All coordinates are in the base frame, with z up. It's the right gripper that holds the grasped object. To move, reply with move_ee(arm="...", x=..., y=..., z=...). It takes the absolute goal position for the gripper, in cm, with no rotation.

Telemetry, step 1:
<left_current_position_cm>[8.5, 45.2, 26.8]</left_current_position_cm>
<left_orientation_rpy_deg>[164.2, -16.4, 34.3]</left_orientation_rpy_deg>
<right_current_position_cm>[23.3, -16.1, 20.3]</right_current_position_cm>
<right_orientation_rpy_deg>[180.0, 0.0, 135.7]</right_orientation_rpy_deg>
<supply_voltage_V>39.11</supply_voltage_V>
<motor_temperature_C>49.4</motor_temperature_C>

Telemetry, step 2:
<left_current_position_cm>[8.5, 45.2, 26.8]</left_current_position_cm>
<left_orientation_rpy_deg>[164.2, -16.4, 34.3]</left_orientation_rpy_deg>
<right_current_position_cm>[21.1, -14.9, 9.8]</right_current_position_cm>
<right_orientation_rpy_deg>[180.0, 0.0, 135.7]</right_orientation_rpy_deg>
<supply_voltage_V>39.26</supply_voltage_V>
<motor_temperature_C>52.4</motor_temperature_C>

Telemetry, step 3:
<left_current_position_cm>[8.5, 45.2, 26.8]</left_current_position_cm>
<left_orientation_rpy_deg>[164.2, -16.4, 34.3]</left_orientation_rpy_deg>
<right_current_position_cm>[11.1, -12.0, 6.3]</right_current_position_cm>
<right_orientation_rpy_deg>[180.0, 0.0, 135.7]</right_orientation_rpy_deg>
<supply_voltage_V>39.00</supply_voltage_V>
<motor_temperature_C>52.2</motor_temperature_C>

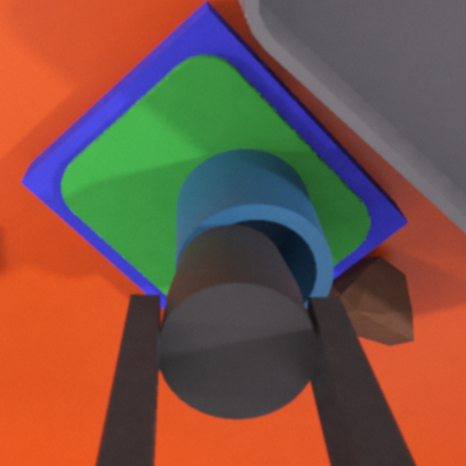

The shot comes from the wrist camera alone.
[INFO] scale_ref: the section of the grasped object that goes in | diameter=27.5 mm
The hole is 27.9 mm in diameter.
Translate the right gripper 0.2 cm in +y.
move_ee(arm="right", x=11.1, y=-11.8, z=6.3)
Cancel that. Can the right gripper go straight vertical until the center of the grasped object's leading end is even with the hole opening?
move_ee(arm="right", x=11.1, y=-12.0, z=6.2)
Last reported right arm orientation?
[180.0, 0.0, 135.7]
